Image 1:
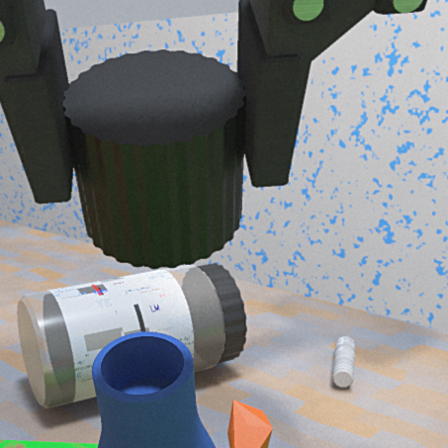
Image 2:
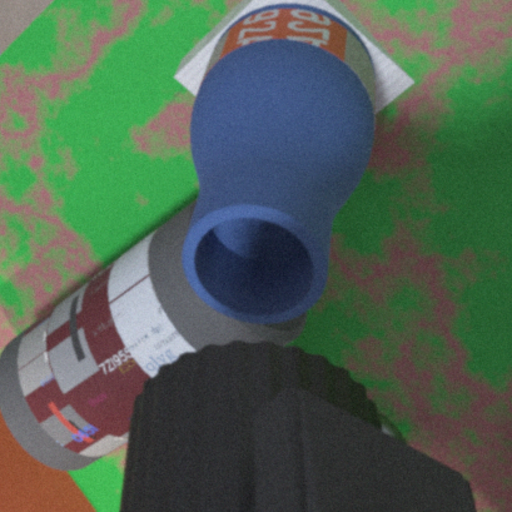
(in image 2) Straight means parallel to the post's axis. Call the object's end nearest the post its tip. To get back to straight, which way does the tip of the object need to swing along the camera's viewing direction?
Away from the camera
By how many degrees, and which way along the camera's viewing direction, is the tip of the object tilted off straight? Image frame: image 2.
3° toward the camera
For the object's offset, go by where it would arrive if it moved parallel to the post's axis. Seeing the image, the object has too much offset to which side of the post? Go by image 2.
The right
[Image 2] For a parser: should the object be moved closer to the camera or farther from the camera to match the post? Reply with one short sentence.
It should be moved farther from the camera.
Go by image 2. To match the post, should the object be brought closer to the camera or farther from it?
Farther
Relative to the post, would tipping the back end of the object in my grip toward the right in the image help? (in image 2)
No
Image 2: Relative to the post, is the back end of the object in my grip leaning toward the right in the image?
Yes
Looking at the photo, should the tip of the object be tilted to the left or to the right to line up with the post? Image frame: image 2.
To the right.
